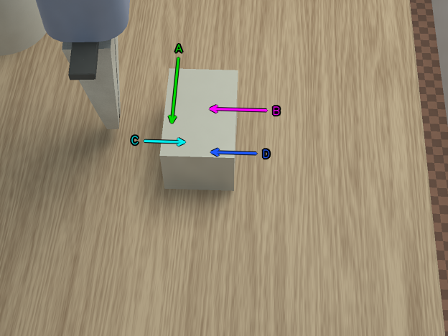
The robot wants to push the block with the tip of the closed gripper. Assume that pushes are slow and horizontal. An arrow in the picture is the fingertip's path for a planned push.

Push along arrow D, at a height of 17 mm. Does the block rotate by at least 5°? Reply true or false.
true

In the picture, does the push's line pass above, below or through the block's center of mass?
Below it

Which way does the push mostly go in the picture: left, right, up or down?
left
